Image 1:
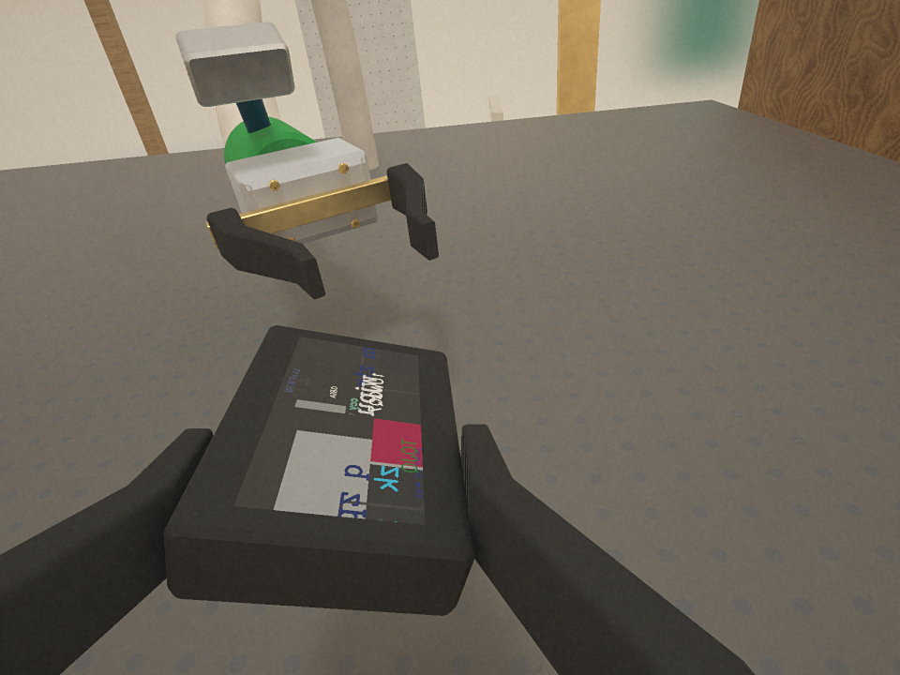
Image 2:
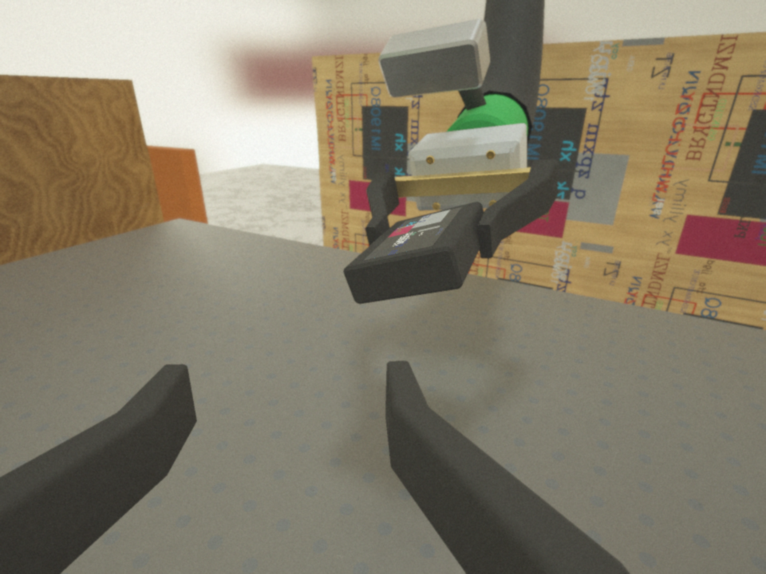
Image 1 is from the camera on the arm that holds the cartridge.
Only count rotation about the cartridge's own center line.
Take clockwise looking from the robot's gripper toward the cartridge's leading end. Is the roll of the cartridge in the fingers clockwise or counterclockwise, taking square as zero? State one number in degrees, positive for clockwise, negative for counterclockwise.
11.5

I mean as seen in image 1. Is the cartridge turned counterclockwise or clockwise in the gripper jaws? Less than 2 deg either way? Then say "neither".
clockwise

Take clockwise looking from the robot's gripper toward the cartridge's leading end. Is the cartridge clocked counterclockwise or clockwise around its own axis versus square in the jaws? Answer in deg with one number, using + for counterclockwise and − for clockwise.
-11.5

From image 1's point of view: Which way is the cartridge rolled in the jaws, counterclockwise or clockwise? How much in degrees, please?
clockwise, 11.5 deg
